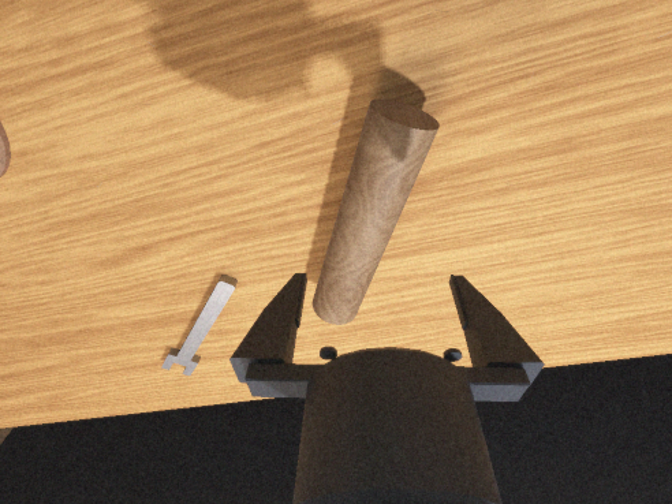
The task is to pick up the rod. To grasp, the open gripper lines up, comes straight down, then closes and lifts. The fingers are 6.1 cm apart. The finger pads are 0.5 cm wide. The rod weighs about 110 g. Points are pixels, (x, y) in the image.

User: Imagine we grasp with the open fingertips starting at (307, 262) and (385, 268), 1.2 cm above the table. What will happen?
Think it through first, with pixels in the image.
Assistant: Way in: clear.
The fingers overlap it by 2.6 cm from their tips.
Width at the pads: 3.9 cm
Once gripped, the pads press on it about 10° from head-on.
Weight: about 110 g
Center of mass: (362, 231), 4.0 cm horizontally from the middle of where it's gripped
The pads can hold that.
Answer: It's held firmly, and lifts cleanly.
